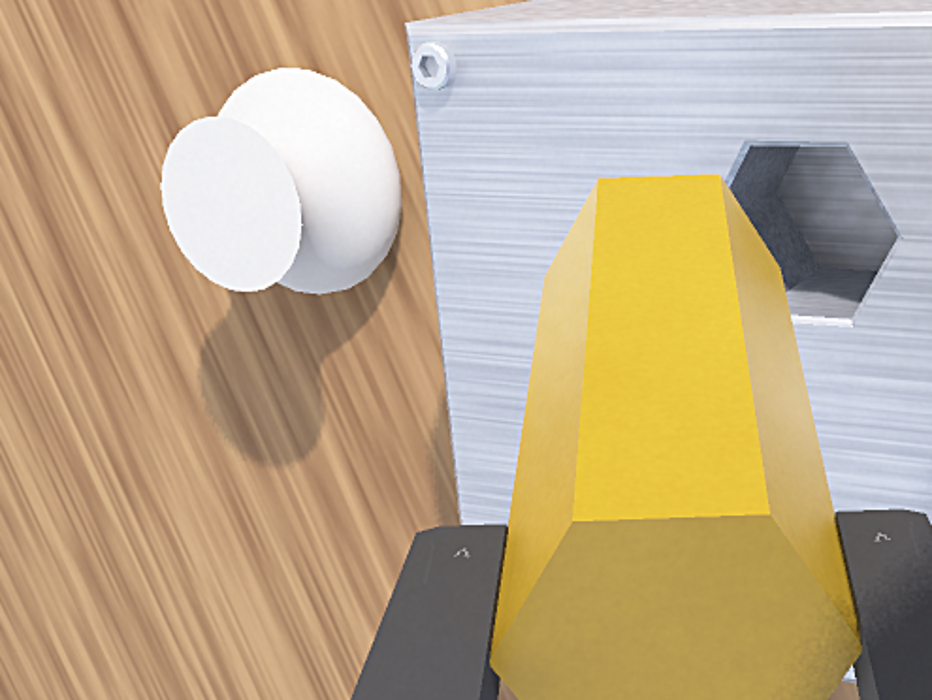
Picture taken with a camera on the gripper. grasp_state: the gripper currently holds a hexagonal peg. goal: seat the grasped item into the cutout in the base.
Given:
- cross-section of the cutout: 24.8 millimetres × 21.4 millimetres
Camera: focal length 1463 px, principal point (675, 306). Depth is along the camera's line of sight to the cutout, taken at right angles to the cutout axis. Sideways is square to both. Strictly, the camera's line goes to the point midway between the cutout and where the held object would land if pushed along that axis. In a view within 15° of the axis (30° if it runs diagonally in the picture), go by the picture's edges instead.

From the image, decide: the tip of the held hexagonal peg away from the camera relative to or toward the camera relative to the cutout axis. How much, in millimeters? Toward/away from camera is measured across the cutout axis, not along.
0 mm
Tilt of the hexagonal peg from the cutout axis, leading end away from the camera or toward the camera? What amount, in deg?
18 degrees away
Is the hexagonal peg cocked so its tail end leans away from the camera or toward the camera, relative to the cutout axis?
Toward
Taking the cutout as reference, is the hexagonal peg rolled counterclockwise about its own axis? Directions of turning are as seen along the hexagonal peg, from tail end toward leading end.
No
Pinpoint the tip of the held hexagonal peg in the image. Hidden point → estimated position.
(662, 272)
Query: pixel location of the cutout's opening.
(798, 233)
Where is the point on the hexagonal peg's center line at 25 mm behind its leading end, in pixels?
(666, 385)
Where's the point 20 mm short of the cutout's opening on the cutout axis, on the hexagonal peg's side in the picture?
(734, 275)
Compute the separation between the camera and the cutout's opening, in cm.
18.0 cm
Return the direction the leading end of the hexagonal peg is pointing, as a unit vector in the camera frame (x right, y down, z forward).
[-0.02, -0.42, 0.91]
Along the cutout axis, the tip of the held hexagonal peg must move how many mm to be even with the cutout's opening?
32 mm
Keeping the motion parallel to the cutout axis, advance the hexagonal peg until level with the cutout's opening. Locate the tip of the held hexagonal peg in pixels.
(778, 206)
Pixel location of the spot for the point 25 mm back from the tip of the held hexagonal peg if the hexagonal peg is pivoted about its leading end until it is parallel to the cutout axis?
(539, 343)
